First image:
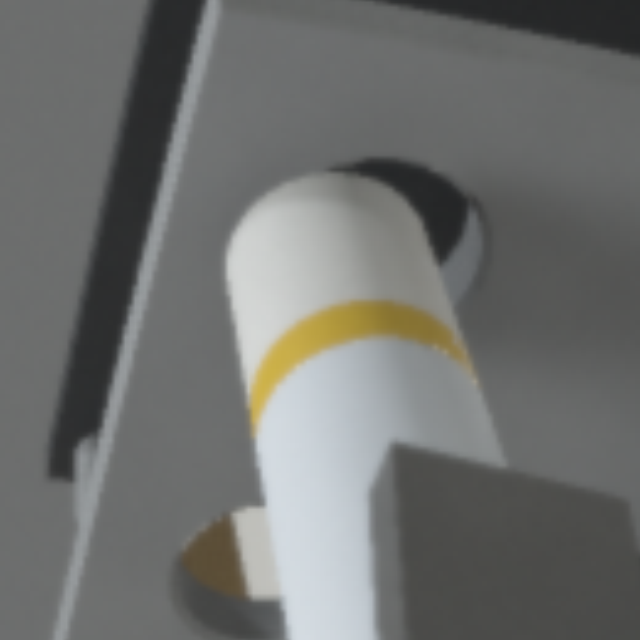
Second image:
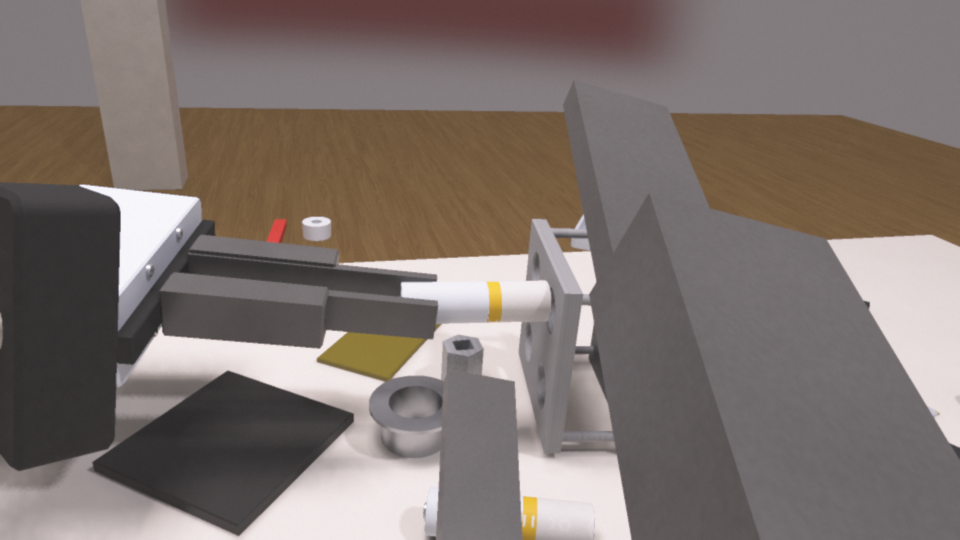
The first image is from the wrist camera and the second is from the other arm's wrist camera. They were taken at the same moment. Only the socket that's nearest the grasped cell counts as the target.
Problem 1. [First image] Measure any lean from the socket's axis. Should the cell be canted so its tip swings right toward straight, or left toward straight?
Right
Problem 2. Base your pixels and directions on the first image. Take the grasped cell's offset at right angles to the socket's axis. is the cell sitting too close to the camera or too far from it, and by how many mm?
too close to the camera, 2 mm
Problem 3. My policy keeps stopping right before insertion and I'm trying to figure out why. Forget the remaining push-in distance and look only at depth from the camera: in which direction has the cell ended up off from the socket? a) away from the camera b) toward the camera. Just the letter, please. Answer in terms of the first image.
b
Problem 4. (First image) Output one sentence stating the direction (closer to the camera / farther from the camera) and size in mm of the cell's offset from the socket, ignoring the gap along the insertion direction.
The cell is 2 mm closer to the camera.
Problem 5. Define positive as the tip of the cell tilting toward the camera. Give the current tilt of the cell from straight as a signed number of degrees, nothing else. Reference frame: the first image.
-3
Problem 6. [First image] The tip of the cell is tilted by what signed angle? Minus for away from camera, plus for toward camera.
-3°
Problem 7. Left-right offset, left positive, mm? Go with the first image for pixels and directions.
5 mm
